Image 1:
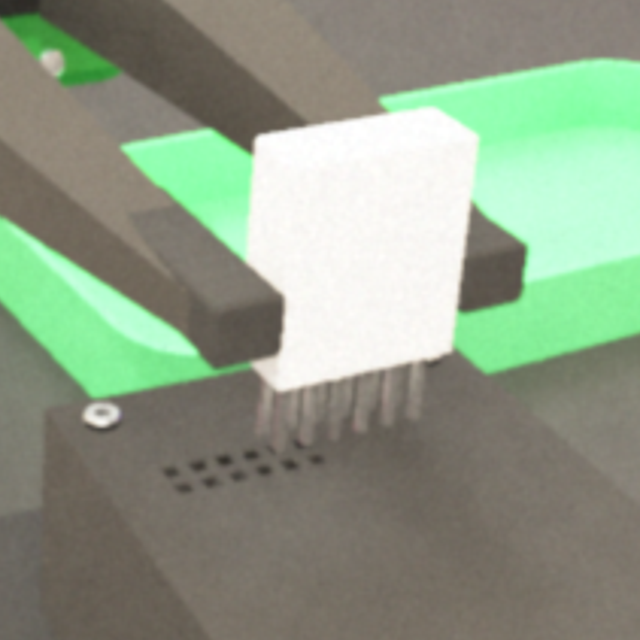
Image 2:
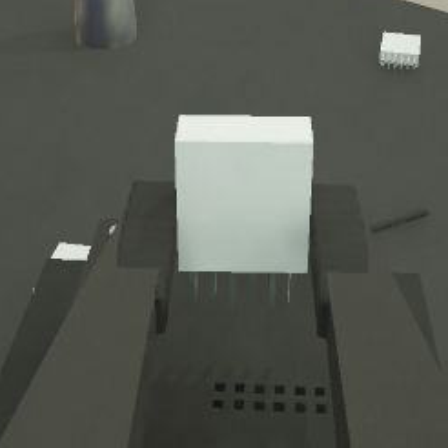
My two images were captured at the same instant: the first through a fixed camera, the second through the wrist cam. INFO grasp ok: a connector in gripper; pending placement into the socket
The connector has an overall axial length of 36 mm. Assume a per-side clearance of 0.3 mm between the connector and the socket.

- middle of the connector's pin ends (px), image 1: (338, 425)
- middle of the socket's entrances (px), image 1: (244, 464)
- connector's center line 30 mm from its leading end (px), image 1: (362, 183)
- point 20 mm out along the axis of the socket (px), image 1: (255, 317)
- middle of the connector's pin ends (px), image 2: (242, 298)
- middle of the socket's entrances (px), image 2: (269, 397)
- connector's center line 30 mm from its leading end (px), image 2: (244, 156)
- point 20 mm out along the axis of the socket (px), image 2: (271, 307)
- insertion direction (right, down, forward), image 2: [0.00, 0.92, 0.39]
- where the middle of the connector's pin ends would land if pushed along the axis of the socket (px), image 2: (242, 344)
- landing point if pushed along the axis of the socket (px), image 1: (330, 507)

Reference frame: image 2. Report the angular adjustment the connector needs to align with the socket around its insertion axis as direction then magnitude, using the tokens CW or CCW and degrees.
CW 2.1

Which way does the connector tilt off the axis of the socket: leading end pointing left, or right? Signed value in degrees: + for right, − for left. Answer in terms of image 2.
-0.1

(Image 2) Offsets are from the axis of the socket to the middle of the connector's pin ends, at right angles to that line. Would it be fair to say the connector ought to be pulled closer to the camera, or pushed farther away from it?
pulled

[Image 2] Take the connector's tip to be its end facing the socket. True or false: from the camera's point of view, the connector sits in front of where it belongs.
False

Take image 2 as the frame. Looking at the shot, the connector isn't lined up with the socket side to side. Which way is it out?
Left

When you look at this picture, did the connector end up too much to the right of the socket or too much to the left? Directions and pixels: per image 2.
left

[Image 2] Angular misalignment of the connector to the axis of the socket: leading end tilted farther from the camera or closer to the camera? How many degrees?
closer, 0.6°
